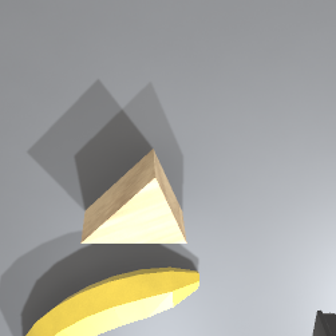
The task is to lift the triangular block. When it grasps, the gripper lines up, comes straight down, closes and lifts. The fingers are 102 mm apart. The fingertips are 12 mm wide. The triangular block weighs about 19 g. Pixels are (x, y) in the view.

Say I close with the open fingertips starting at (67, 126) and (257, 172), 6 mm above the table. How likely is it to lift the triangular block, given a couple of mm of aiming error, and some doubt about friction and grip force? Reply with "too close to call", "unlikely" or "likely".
too close to call
